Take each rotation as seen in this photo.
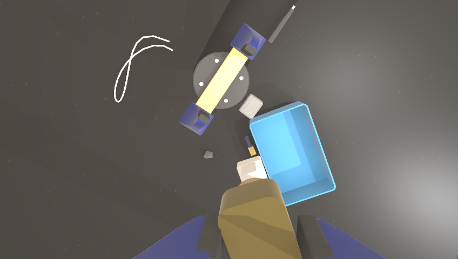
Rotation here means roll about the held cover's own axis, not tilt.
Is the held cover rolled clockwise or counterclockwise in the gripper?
counterclockwise
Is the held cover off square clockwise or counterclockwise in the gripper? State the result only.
counterclockwise
